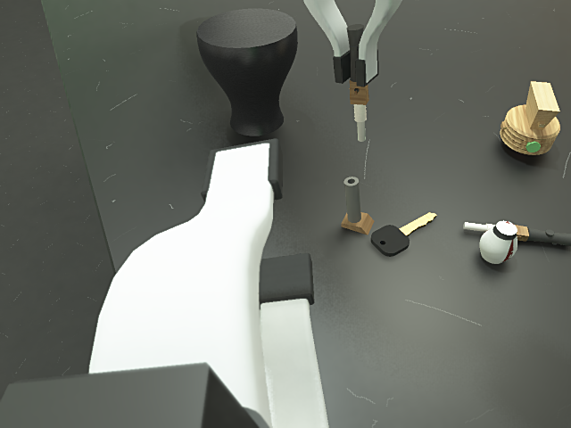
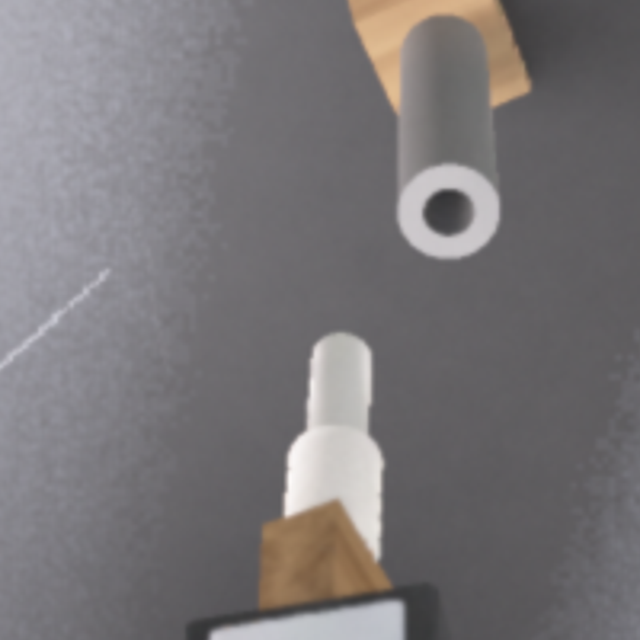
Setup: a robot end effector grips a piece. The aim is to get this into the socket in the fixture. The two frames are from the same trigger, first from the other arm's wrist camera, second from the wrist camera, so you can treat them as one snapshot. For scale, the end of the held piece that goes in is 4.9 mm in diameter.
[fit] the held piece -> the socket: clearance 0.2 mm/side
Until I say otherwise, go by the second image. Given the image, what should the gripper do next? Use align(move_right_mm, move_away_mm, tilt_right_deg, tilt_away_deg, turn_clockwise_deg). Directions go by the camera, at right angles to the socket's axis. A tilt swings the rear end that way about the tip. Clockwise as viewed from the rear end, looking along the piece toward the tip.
align(9.7, 2.6, 0, 0, 0)
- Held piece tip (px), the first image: (361, 139)
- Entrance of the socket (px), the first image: (351, 181)
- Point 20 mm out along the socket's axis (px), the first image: (349, 157)
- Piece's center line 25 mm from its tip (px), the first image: (359, 104)
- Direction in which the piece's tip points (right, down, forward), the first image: [0.17, 0.73, 0.66]
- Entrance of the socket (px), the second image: (448, 212)
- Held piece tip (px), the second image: (341, 356)
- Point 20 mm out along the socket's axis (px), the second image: (452, 323)
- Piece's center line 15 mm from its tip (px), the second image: (335, 463)
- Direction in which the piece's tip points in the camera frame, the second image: [0.00, -0.71, 0.70]
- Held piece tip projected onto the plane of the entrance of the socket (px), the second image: (350, 187)
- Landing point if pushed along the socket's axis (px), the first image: (363, 175)
